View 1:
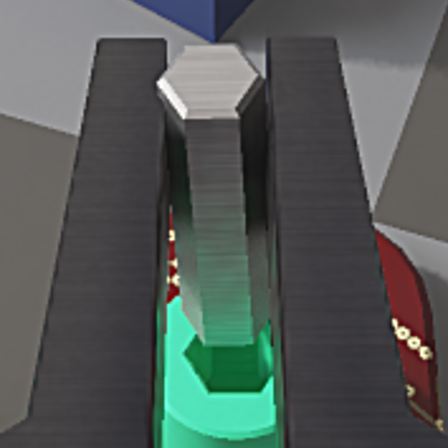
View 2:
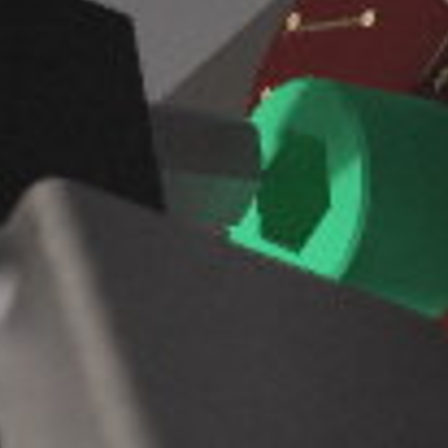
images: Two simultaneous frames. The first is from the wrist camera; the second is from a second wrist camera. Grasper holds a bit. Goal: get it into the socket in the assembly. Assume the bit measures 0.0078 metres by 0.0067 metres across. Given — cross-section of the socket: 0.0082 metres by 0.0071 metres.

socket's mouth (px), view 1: (235, 353)
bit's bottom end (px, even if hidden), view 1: (228, 312)
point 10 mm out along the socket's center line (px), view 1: (236, 286)
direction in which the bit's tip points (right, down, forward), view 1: [0.05, 0.72, 0.69]
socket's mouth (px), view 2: (291, 190)
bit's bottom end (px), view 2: (237, 170)
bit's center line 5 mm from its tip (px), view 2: (174, 161)
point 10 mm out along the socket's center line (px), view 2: (166, 168)
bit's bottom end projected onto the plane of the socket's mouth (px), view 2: (276, 176)
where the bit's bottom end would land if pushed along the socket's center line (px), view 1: (228, 333)
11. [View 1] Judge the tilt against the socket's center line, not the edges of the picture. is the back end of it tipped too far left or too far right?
left
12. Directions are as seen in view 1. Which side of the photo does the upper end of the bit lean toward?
The left.
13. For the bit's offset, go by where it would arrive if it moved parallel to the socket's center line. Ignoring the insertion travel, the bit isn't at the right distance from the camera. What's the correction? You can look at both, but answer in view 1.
Bring it closer to the camera.
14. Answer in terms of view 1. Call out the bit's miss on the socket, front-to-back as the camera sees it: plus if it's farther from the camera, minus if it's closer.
+1.9 mm
